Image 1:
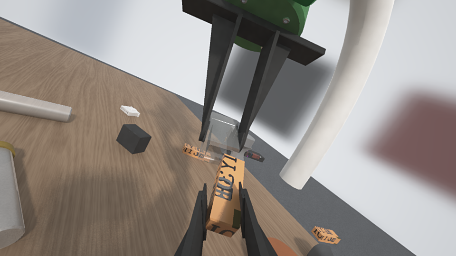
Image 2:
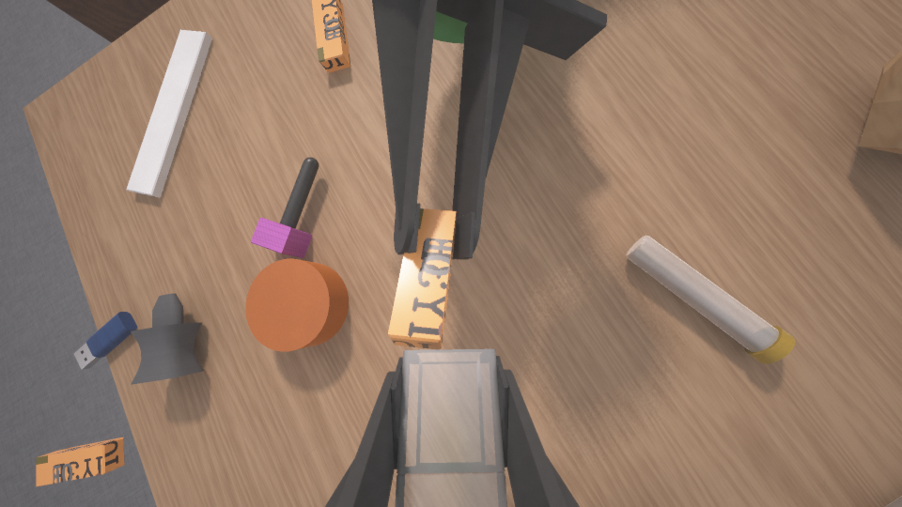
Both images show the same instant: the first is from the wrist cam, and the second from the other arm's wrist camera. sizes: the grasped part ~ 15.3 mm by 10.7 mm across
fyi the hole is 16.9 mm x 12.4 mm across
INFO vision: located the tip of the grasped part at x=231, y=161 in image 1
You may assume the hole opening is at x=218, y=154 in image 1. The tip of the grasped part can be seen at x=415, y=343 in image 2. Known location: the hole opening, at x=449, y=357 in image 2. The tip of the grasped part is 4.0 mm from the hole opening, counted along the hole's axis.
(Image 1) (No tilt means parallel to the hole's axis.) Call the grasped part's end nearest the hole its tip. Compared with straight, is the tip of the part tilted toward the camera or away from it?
The tip is tilted 2° away from the camera.

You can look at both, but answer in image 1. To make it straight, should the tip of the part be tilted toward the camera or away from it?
The tip should be tilted 2° toward the camera.

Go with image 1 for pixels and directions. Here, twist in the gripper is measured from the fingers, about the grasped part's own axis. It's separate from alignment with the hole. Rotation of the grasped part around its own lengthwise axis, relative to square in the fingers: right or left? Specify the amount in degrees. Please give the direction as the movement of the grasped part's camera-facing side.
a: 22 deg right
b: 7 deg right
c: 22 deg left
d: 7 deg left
a

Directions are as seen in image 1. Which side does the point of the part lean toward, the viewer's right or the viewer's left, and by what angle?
The viewer's right, 7°

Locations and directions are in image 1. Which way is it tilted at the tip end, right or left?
right

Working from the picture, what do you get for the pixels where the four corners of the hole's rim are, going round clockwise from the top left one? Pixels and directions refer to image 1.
x=209, y=145, x=232, y=151, x=226, y=163, x=204, y=157

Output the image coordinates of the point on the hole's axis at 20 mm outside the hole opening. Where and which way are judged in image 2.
x=448, y=294

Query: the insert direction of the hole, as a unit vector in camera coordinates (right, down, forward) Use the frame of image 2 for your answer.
[0.01, 0.88, -0.48]

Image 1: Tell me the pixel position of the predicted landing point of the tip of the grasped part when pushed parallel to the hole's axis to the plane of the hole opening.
x=231, y=157

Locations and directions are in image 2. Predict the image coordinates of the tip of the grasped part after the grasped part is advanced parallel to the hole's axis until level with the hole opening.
x=414, y=357

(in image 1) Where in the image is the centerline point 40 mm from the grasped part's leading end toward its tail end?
x=222, y=215

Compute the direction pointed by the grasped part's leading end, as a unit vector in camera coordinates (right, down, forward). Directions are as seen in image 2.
[-0.11, 0.87, -0.48]

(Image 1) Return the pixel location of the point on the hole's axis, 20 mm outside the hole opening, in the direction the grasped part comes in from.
x=216, y=176

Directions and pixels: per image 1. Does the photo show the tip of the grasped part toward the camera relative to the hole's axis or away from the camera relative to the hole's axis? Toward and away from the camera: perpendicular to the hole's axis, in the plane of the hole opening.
away

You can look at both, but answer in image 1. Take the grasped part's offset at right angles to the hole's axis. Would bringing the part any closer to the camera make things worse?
No
